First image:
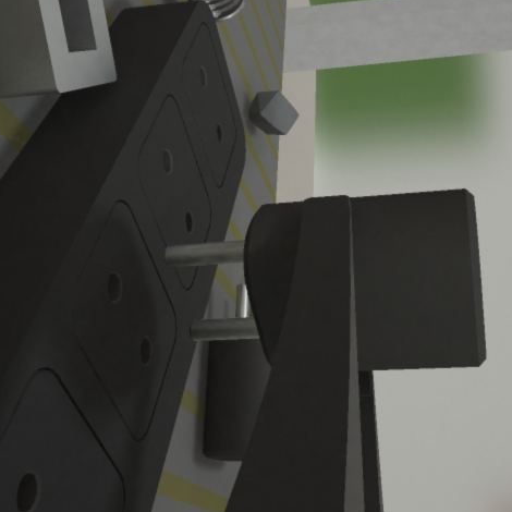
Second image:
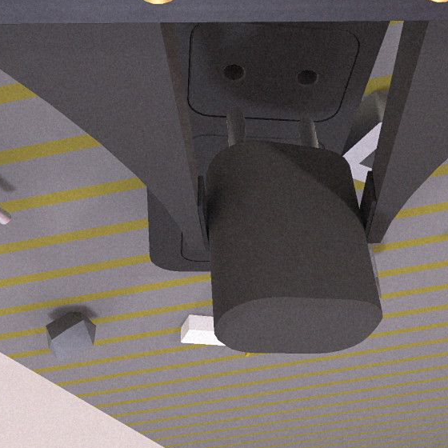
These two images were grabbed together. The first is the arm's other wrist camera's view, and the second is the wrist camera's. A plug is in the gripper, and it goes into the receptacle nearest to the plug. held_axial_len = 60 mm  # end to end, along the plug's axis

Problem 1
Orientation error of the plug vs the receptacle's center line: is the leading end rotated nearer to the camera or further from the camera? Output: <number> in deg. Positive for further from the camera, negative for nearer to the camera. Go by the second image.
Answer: +2

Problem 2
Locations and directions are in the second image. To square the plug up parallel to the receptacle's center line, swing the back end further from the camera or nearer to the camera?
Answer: further

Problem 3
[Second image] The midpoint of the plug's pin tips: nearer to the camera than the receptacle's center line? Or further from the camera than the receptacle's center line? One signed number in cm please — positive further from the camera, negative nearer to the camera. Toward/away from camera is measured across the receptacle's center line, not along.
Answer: +0.59

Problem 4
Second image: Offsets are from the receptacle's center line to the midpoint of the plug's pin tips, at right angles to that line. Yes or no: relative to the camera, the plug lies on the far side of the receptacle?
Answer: Yes

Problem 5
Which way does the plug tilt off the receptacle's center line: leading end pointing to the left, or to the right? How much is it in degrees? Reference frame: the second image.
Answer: left, 2°

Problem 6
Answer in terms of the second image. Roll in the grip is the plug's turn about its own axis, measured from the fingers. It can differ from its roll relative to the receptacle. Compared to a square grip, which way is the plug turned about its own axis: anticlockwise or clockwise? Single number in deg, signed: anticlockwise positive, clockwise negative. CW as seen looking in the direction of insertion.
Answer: -17

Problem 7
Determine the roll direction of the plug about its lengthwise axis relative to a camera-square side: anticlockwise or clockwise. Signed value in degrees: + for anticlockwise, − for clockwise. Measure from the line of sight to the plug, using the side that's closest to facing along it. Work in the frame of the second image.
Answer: -22

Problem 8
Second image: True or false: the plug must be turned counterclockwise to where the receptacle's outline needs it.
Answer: True
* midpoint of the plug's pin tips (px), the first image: (180, 294)
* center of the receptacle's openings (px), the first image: (131, 320)
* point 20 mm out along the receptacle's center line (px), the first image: (229, 314)
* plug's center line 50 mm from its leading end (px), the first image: (426, 280)
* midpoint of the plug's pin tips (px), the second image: (270, 117)
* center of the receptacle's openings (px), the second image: (270, 75)
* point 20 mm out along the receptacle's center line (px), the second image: (276, 136)
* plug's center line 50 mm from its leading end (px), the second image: (294, 288)
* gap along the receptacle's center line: 0.87 cm
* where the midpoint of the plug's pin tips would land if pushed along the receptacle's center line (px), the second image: (268, 92)
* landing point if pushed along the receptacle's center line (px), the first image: (139, 297)

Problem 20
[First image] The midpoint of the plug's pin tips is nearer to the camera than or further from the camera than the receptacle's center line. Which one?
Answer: further

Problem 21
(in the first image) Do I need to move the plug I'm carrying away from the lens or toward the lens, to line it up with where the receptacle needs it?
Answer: I need to move it toward the lens.
